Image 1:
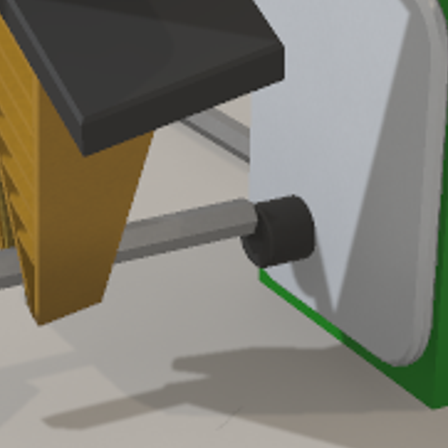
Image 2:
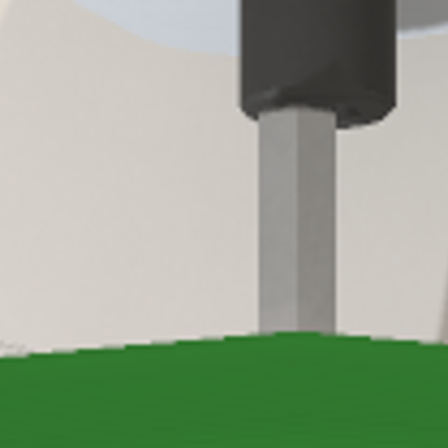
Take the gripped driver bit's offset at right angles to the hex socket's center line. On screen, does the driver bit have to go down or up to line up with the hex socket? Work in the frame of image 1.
Down

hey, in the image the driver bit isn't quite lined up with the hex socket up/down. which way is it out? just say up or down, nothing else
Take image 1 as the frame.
up

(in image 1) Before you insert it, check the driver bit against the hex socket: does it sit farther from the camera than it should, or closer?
Closer

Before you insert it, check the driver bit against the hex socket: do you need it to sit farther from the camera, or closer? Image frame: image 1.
Farther

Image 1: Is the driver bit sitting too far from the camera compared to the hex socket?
No
